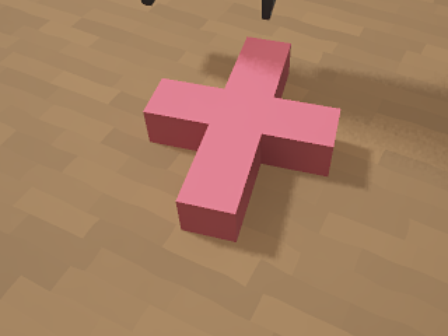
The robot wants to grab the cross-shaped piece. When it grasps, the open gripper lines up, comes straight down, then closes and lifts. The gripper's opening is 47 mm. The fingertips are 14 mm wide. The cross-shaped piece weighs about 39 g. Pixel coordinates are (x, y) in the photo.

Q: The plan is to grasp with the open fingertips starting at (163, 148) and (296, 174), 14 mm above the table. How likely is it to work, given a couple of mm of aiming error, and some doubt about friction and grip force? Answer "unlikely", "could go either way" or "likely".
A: likely
